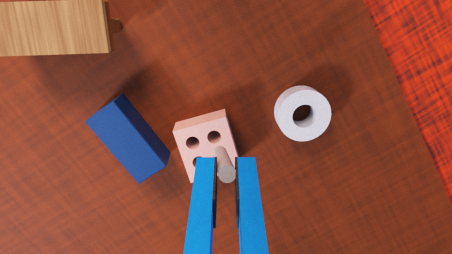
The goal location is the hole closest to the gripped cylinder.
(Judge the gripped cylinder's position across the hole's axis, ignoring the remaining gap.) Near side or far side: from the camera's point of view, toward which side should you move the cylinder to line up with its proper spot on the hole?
Far side
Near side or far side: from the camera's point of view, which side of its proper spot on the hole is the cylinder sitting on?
Near side
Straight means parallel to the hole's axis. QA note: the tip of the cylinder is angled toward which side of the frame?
Left
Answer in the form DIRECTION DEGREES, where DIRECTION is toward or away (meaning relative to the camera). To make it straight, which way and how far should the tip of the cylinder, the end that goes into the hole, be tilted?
toward 13
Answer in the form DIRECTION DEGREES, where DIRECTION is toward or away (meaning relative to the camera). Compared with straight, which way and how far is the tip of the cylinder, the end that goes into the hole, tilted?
away 13
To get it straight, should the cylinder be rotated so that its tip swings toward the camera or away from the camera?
Toward the camera
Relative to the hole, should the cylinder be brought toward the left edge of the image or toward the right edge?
It should be brought toward the left edge.
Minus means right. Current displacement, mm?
-3.6 mm
